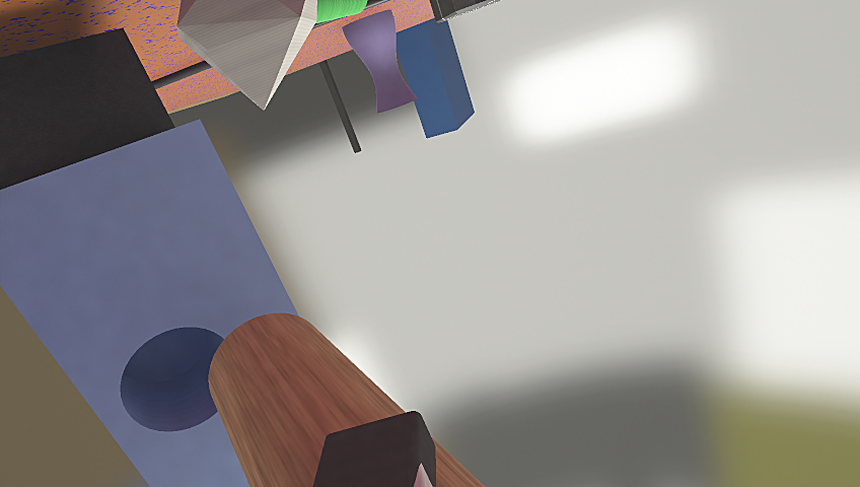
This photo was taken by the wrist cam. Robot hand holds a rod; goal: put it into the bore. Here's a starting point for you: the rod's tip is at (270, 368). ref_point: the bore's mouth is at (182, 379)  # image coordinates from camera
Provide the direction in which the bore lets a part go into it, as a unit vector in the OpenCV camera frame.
[-0.59, -0.11, 0.80]
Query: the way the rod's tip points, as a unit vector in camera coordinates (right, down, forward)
[-0.55, -0.20, 0.81]
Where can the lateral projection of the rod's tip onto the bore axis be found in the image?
(204, 417)
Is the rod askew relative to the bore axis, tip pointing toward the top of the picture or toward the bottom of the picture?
up
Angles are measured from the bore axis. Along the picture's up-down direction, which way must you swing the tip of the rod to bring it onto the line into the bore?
Downward
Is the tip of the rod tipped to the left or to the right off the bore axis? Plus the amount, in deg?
right, 3°
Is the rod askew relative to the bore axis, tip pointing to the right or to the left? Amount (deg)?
right, 3°
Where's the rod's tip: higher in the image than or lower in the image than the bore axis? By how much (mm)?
higher, 7.7 mm
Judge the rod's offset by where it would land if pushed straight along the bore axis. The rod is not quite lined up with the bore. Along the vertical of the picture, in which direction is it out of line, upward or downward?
Upward
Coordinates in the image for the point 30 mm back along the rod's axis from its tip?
(317, 433)
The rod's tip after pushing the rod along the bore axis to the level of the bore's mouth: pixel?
(240, 339)
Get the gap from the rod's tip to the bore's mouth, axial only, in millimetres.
25.4 mm
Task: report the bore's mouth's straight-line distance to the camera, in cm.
14.9 cm
